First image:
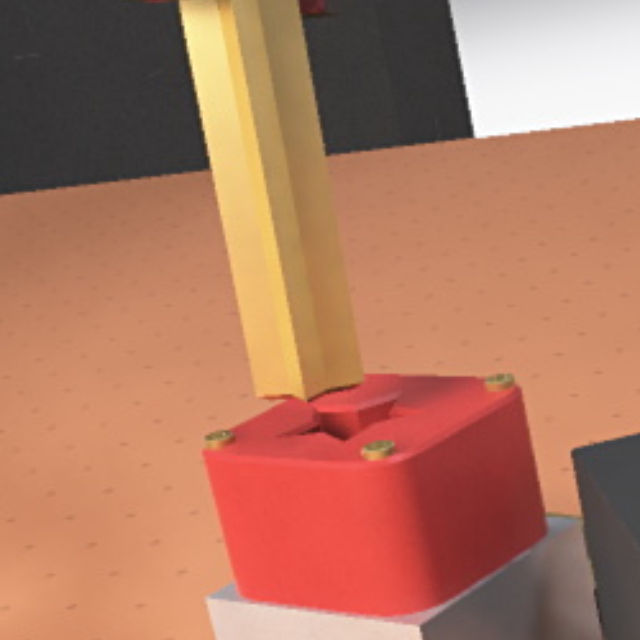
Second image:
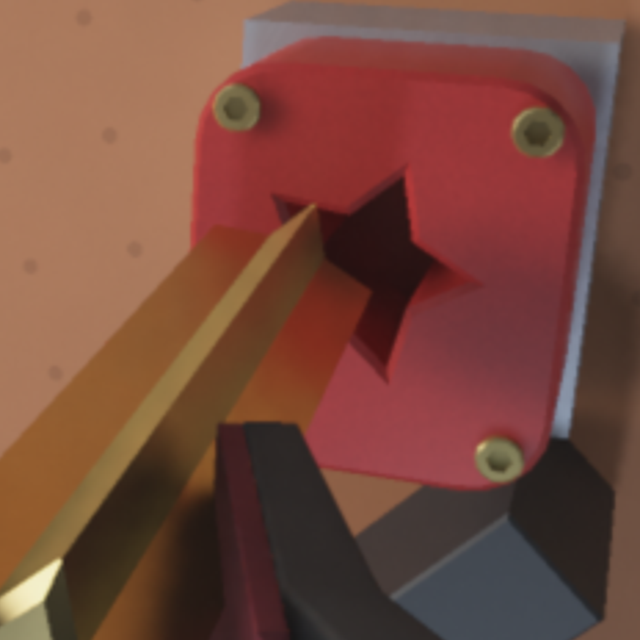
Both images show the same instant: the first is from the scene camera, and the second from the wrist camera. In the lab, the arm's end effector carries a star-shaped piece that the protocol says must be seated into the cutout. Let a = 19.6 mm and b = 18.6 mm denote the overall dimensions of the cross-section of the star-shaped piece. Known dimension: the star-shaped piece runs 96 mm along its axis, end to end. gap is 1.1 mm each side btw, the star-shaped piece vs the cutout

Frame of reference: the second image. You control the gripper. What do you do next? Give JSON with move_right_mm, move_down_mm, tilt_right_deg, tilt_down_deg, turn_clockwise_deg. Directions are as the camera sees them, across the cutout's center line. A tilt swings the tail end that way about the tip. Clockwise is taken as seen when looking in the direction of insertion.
{"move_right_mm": 7.6, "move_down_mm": 0.4, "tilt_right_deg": -2, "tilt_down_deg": -1, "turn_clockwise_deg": 0}
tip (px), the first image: (314, 391)
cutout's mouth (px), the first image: (351, 417)
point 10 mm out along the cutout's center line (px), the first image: (340, 364)
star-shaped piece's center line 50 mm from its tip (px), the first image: (261, 107)
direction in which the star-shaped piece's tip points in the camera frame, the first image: [0.15, 0.92, 0.36]
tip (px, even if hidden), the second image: (284, 278)
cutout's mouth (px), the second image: (361, 271)
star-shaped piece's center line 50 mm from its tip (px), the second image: (181, 433)
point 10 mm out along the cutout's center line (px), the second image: (346, 293)
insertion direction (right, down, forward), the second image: [0.35, -0.29, 0.89]
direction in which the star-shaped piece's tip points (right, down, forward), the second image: [0.31, -0.31, 0.90]
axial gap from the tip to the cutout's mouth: 7.7 mm
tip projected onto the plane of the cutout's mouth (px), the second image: (298, 263)
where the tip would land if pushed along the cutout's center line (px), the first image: (323, 431)
